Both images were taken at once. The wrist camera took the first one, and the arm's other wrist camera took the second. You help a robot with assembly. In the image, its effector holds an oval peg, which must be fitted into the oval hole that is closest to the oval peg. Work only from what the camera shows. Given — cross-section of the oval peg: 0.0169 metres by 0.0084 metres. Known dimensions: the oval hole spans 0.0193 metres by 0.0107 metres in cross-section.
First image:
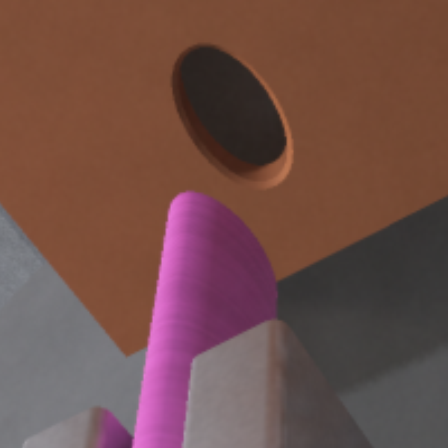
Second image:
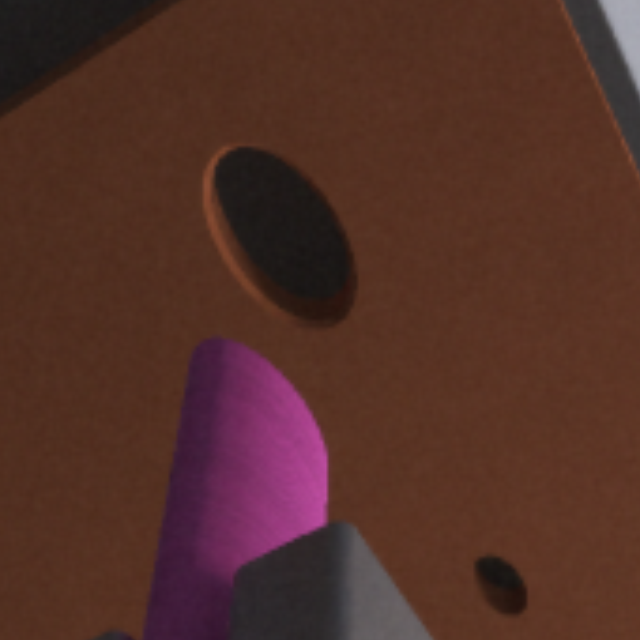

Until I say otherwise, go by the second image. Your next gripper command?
It's lined up and straight, so slide it straight in.
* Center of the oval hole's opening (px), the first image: x=233, y=119
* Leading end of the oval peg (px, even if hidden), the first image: x=224, y=253
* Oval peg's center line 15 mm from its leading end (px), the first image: x=217, y=334
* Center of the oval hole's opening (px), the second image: x=281, y=240
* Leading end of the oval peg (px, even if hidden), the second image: x=260, y=417
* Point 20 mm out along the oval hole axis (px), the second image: x=272, y=339
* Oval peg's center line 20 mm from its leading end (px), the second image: x=246, y=557
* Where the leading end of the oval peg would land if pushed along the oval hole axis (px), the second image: x=277, y=244
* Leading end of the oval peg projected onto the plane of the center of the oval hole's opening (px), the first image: x=236, y=116
